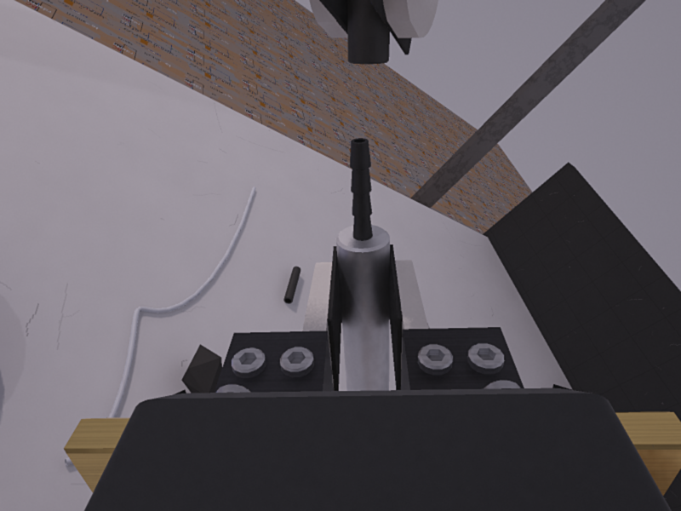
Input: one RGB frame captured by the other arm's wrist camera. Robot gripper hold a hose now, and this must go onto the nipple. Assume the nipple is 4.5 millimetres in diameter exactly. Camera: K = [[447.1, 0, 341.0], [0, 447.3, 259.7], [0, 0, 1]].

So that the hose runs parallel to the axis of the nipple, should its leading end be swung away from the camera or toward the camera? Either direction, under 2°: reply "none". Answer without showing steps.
away
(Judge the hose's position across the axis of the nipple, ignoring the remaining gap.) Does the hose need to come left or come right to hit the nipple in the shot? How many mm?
Left, 2.1 mm
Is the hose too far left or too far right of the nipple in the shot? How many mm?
Right, 2.1 mm
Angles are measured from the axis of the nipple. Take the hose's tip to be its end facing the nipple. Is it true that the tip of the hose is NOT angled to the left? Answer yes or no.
no
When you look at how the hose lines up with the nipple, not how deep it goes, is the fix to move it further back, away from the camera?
Yes
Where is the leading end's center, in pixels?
(368, 62)
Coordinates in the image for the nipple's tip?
(359, 140)
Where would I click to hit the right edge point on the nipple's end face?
(368, 140)
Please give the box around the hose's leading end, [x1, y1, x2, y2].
[347, 61, 388, 64]
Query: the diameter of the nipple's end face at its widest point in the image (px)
17 px
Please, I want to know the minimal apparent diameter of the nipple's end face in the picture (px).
6 px
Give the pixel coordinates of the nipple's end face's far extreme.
(359, 138)
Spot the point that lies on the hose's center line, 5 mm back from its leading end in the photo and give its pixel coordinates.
(368, 31)
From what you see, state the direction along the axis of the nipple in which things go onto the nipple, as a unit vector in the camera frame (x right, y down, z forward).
[0.05, 0.84, 0.54]
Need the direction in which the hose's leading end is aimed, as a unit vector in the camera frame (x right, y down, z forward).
[0.01, 0.88, 0.47]
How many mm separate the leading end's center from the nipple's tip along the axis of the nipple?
15.1 mm
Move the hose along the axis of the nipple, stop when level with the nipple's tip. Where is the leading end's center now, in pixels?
(370, 145)
